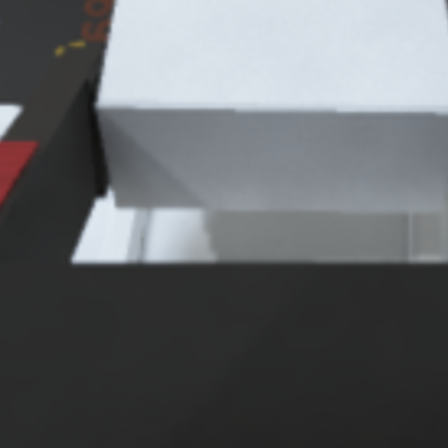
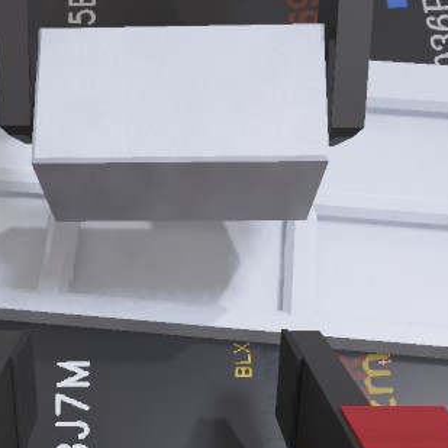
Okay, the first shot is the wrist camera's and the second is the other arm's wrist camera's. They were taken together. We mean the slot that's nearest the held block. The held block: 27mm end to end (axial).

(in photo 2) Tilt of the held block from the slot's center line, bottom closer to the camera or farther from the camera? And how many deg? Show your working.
If it were straight, the held block would be seen about 38° from end-on
It's seen about 30° from end-on
Its top leans 38 - 30 = 8° closer to the camera, so its bottom points farther from the camera
=> 8 deg farther
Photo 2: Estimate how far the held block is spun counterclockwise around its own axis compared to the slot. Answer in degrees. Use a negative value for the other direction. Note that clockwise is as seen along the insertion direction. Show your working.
Across its bottom, its midline runs from (62, 163) to (300, 161)
Matched to the slot, that would run from (63, 154) to (300, 171)
So it's rolled about 5° counterclockwise
=> 5
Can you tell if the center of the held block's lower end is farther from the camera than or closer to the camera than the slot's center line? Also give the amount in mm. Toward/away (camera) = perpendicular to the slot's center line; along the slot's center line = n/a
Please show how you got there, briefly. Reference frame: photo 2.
Photo 2: bottom at (180, 162), slot at (179, 247)
Photo 1: bottom at (279, 147), slot at (277, 213)
Let g be the gap along the axis, d the offset away from photo 2's camera, and s the offset to the right in photo 2
s ≈ -0.3 mm
In photo 2 it looks 19.2 mm out along the axis: 0.52 g + 0.85 d = 19.2
In photo 1 it looks 11.9 mm out along the axis: 0.46 g - 0.89 d + 0.01 s = 11.9
Solving: g = 31.9 mm, d = 3.1 mm
=> 3.1 mm farther
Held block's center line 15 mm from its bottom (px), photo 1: (281, 91)
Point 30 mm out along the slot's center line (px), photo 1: (277, 138)
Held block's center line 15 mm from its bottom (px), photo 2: (179, 125)
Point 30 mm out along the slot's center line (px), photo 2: (181, 179)
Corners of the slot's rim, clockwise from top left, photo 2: (82, 192), (288, 208), (283, 307), (66, 289)
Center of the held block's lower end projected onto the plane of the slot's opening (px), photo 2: (178, 237)
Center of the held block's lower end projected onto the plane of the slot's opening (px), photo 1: (278, 226)
